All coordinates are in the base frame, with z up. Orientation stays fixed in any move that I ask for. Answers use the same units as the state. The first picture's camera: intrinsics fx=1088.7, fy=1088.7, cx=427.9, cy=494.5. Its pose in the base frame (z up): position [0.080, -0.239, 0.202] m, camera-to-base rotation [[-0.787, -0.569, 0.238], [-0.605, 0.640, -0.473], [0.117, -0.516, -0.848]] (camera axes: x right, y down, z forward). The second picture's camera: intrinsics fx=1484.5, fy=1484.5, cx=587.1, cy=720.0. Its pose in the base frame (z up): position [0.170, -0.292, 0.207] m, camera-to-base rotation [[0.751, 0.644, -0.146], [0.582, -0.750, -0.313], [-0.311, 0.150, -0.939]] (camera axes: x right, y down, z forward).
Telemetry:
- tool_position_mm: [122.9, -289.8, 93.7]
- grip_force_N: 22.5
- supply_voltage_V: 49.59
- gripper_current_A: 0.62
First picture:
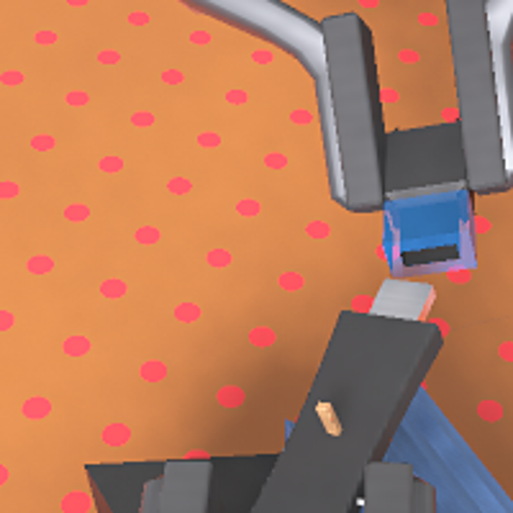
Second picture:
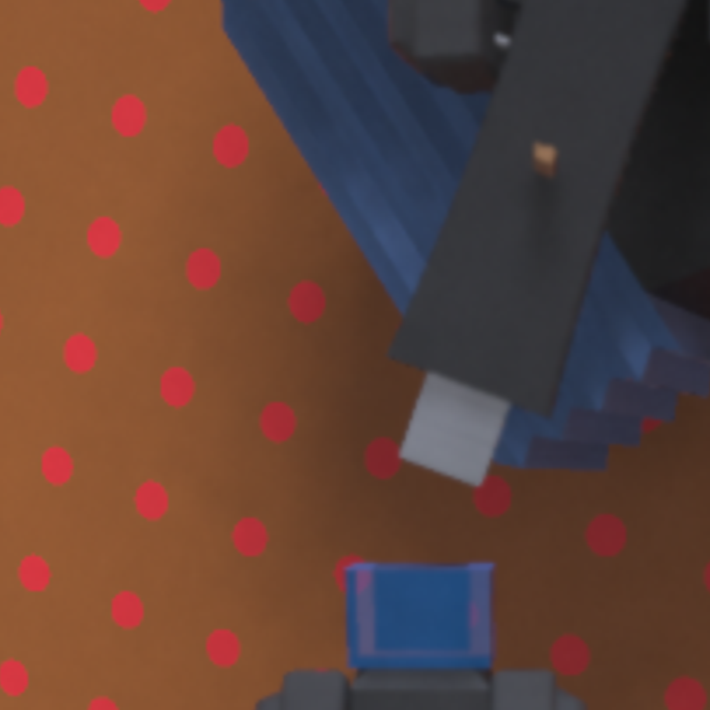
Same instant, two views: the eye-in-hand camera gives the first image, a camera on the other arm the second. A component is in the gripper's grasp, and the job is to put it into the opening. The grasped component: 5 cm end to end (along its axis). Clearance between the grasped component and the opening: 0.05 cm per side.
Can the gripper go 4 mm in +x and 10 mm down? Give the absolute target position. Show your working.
Now at [122.9, -289.8, 93.7]
Move by [4.0, 0.0, -10.0]
x: 122.9 + 4.0 = 126.9
y: -289.8 + 0.0 = -289.8
z: 93.7 - 10.0 = 83.7
Final answer: [126.9, -289.8, 83.7]
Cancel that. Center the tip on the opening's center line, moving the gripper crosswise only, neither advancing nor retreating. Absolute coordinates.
[120.7, -291.4, 91.7]
